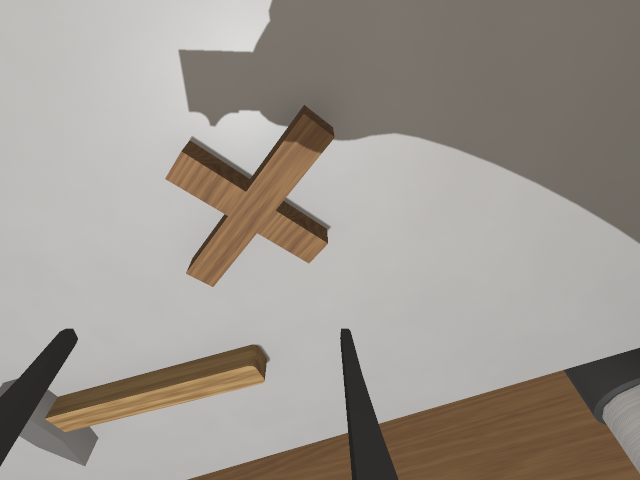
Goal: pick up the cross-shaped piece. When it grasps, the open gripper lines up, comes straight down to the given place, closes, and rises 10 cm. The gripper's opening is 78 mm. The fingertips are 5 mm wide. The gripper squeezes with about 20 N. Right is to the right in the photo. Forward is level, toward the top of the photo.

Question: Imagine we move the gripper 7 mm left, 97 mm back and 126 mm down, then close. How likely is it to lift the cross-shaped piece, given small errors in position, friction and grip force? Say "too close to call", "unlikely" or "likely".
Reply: unlikely

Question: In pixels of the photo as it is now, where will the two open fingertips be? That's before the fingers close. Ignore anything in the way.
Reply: [207, 289] and [314, 290]

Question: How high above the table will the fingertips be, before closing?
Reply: 10 mm
